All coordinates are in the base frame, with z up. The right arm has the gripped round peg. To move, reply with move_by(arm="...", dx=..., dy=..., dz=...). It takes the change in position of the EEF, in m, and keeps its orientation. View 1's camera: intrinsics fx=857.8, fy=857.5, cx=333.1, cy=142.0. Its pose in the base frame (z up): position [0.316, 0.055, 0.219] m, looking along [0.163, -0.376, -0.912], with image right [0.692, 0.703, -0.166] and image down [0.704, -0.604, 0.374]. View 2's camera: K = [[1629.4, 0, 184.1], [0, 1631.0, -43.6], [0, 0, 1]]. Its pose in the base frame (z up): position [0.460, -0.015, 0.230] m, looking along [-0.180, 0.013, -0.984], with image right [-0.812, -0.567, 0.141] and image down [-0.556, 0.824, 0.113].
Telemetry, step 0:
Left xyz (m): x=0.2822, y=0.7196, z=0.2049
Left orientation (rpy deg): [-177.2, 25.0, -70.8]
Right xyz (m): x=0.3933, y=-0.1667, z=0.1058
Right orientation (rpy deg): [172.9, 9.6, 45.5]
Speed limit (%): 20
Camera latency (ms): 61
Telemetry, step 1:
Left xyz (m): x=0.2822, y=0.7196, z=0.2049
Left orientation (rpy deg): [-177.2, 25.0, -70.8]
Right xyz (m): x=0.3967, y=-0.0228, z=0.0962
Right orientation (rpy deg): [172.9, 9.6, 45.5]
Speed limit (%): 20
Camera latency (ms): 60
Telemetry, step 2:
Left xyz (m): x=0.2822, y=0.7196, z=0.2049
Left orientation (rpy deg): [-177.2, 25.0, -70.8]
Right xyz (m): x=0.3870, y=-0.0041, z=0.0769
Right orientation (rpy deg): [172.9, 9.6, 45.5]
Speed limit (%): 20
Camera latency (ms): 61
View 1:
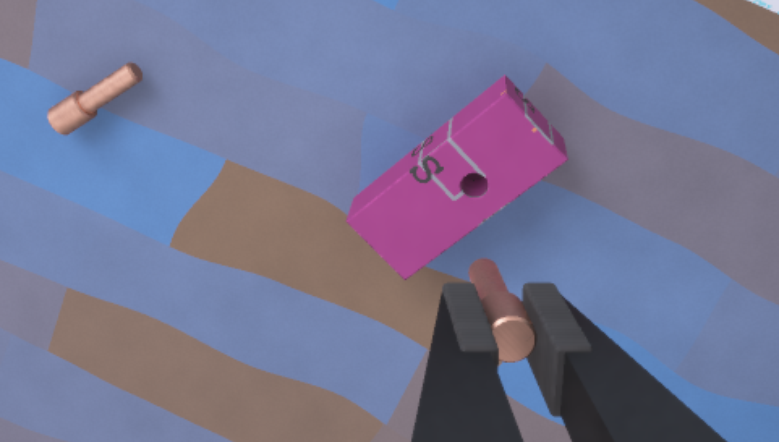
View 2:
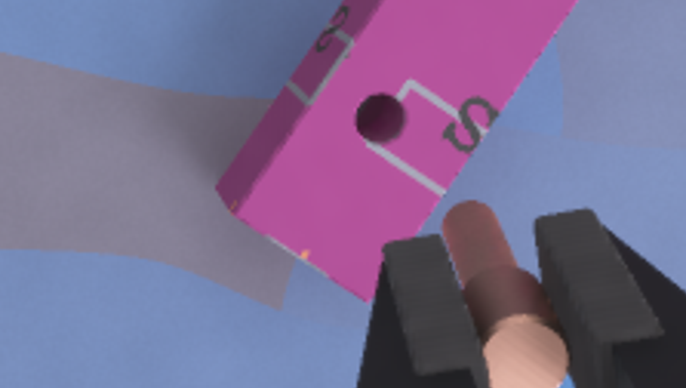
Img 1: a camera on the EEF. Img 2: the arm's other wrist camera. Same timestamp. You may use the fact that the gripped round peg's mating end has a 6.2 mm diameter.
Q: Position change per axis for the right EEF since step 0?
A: x=-0.0063, y=0.1626, z=-0.0289
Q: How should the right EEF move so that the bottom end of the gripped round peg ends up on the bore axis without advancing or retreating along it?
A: move_by(arm="right", dx=-0.0004, dy=-0.0028, dz=0.0000)
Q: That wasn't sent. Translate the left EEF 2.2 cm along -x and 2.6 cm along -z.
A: move_by(arm="left", dx=-0.0220, dy=0.0000, dz=-0.0260)
